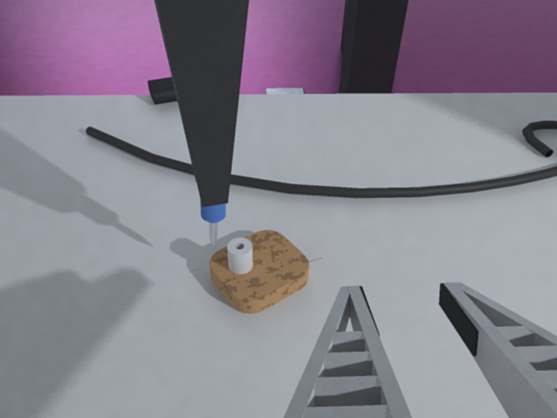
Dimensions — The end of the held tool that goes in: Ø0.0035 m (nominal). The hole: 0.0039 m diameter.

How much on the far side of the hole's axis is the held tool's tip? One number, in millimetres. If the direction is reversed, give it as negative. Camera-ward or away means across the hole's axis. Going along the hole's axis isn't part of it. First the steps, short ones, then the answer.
Tip at (213, 247), hole at (239, 246)
Gap along the axis ≈ 1.4 mm
Pushed straight in, it lands at (214, 249)
Its miss has a component of 1.6 px nearer to the camera
Scale that way ≈ 1.67 px/mm
Offset = 1.6 / 1.67 = 1.0 mm
Final answer: -1.0
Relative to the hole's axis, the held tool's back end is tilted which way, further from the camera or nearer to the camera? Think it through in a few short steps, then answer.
If it were straight, the held tool would be seen about 46° from end-on
It's seen about 48° from end-on
Its back end leans 48 - 46 = 2° further from the camera, so its tip points nearer to the camera
Final answer: Further
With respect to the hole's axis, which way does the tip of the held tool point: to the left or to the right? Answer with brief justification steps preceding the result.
Tip at (213, 247)
20 mm back along its center line: (213, 209)
If it were straight, that would be at (210, 210)
The difference has a component of 2.8 px to the right
At about 2.57 px/mm, that's 2.8 / 2.57 = 1.1 mm
Its back end leans asin(1.1 / 20) = 3° that way, so its tip points to the left
Final answer: Left
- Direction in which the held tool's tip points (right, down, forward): [-0.07, 0.79, 0.60]
